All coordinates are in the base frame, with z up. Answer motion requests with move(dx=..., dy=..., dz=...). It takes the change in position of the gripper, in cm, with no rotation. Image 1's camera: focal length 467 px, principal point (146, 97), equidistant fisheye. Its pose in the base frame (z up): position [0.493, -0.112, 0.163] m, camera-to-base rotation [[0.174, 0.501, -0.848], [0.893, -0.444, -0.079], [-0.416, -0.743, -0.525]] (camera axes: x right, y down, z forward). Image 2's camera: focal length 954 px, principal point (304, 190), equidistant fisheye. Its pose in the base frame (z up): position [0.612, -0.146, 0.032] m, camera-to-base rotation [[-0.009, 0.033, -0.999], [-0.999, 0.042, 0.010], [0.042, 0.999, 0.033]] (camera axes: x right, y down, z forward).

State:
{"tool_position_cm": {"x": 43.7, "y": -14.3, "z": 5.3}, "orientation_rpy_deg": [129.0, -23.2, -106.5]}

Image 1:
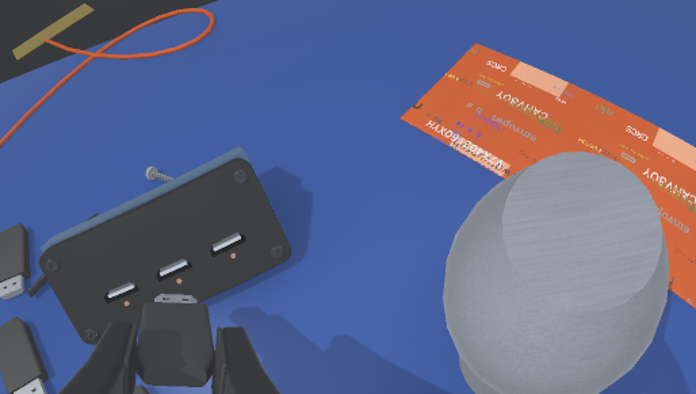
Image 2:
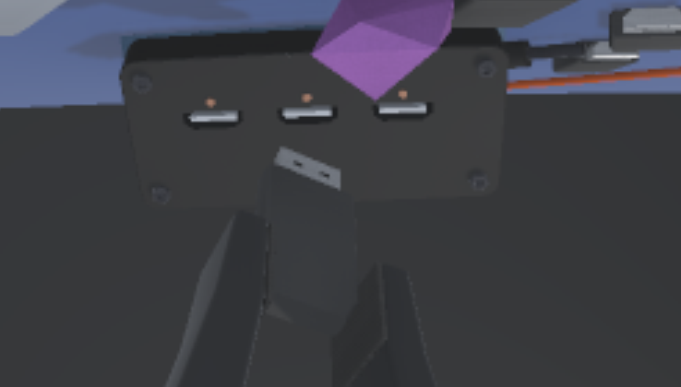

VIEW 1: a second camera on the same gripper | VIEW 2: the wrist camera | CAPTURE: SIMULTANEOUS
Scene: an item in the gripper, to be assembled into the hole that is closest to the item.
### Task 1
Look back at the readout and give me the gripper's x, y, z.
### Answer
{"x": 43.7, "y": -14.3, "z": 5.3}
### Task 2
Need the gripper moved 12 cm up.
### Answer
move(dx=0.0, dy=0.0, dz=12.0)
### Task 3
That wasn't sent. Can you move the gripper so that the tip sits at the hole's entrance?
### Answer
move(dx=-2.2, dy=-0.1, dz=-1.2)
